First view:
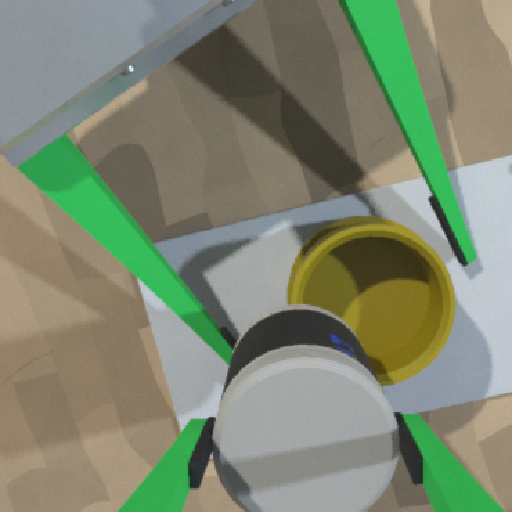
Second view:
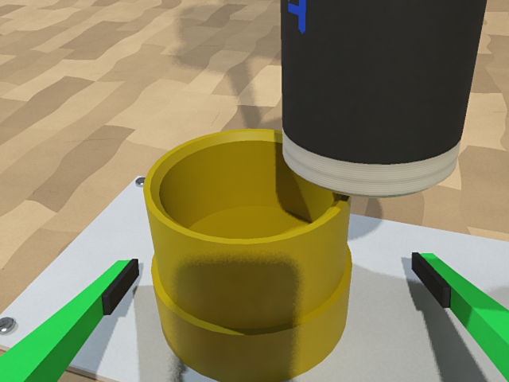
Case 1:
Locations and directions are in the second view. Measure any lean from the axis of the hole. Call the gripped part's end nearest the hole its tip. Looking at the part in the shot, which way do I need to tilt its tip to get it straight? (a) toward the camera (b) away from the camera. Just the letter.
b
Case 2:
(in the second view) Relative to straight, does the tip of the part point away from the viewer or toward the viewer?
toward
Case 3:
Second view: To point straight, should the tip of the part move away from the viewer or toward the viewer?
away
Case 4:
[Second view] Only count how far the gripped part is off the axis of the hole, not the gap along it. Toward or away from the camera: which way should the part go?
Toward the camera
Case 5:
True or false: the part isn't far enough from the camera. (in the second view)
False
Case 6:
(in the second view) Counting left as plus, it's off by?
-30.9 mm
